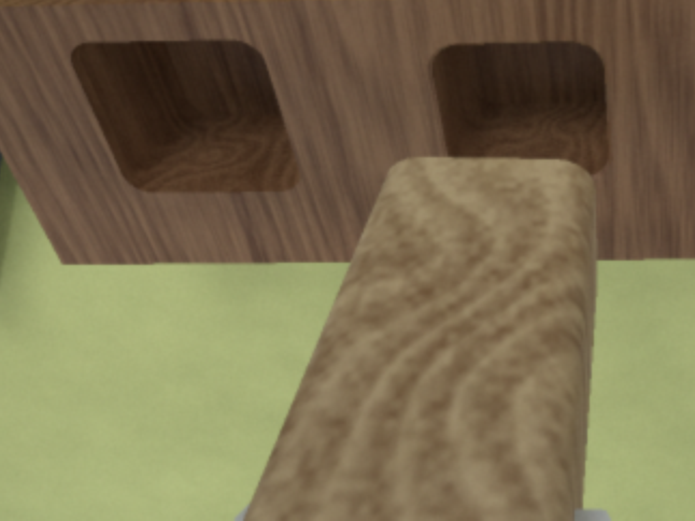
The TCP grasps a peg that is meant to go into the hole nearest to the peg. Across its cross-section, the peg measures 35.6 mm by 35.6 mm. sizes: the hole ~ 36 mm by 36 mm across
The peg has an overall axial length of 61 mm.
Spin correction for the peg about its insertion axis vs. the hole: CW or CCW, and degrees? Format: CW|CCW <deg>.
CCW 2
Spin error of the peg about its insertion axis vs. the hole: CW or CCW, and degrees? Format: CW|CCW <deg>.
CW 2
